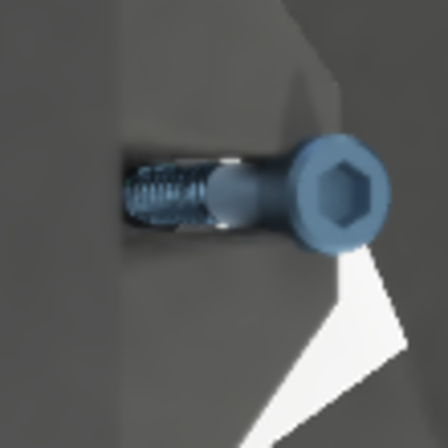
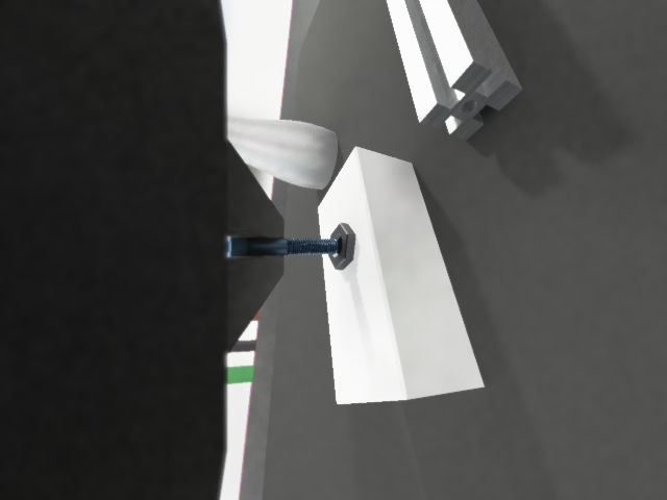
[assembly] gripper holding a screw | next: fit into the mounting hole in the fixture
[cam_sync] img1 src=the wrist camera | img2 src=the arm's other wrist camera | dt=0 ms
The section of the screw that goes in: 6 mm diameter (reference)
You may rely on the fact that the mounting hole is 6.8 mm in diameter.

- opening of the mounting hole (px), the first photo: (149, 197)
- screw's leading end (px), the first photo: (152, 194)
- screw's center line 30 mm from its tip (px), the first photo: (301, 194)
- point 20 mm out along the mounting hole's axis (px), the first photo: (239, 222)
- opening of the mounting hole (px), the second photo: (336, 245)
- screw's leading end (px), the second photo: (334, 246)
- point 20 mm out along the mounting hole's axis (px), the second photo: (283, 239)
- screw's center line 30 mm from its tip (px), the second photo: (250, 246)
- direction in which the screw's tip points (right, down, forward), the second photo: [0.90, 0.00, 0.43]
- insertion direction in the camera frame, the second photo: [0.90, 0.11, 0.43]
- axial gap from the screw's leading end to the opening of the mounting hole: 0.8 mm
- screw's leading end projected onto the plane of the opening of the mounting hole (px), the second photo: (336, 246)
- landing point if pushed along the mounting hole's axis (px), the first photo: (149, 193)

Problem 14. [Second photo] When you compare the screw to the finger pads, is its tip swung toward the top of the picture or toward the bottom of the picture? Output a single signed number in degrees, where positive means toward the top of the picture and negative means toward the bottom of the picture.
0

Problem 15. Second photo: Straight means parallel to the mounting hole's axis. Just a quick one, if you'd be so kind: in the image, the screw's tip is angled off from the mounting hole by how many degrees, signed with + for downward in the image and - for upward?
-6°

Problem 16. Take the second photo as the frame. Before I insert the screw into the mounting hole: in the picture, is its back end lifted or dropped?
Dropped
